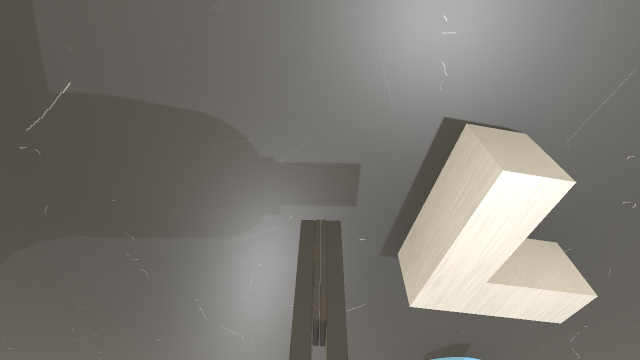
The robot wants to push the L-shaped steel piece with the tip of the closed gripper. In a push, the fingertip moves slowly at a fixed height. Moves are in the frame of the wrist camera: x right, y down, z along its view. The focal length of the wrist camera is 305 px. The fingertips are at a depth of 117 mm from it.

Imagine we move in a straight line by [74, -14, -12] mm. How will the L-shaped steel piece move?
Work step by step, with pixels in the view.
The push goes from [320, 233] to [535, 199].
In the view, it goes mostly right.
The center of mass is at [483, 248]. Projected to the push's height, it's at [491, 265].
The push's line passes above the center of mass.
Pushing right, above the center of mass, turns it clockwise.
Answer: It slides, and turns clockwise by about 30° (seen from above).

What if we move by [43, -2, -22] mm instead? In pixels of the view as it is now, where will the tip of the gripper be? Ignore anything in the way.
[458, 238]
